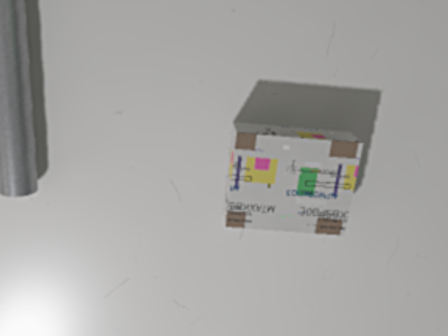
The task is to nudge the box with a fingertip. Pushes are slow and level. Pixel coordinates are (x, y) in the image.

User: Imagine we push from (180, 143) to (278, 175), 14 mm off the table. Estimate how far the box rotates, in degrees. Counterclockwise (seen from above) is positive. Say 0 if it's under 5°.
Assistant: 0

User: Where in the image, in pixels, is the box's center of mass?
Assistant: (288, 178)

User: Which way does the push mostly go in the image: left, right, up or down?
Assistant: right
